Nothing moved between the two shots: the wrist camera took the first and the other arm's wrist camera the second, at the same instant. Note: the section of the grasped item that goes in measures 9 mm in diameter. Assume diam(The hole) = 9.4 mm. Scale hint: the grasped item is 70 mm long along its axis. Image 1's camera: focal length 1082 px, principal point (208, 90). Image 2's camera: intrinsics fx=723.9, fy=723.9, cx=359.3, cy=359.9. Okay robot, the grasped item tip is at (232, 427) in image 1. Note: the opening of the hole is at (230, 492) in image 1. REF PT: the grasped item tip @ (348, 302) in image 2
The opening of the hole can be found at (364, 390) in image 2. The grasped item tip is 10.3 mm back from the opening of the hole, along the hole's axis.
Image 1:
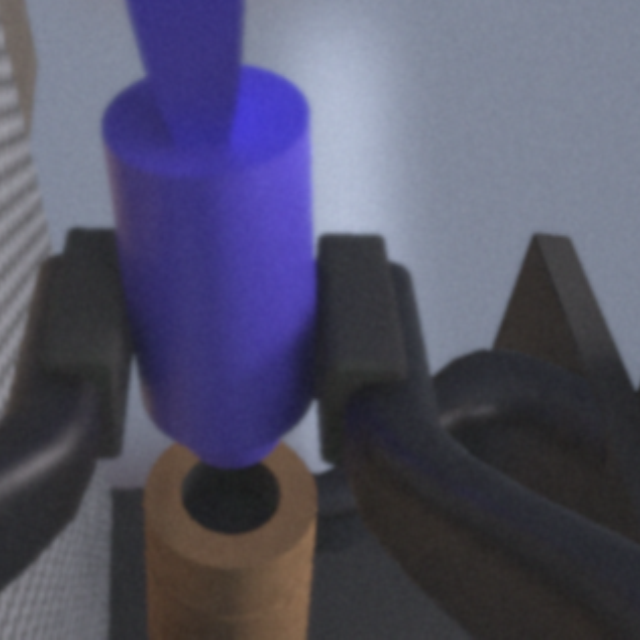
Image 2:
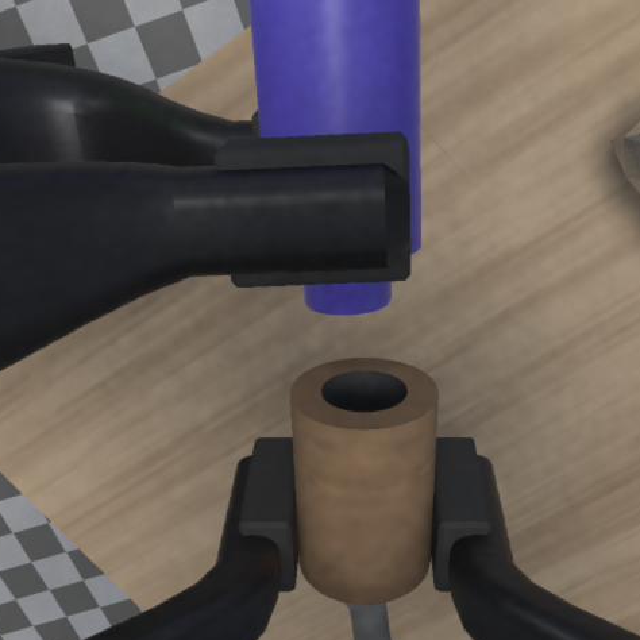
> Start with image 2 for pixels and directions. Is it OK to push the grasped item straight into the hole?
Not yet. Swing the grasped item's back end 5° nearer to the camera, pivoting on its leading end. Shift the grasped item 1.6 mm to the right. Then push it straight in.
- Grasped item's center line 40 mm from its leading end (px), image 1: (197, 25)
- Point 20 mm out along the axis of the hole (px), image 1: (235, 331)
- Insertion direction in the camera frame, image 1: [-0.01, 0.87, 0.50]
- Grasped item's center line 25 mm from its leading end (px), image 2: (336, 34)
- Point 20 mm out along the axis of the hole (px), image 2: (363, 208)
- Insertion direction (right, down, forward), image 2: [0.01, 0.89, 0.45]
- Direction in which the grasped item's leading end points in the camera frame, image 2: [0.04, 0.93, 0.37]
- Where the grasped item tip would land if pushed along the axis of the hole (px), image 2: (349, 390)
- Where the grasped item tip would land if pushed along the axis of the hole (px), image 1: (230, 506)
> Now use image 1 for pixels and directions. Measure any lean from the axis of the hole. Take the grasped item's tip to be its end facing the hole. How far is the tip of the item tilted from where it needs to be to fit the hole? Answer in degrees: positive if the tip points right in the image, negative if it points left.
+4°
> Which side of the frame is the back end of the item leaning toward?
Left
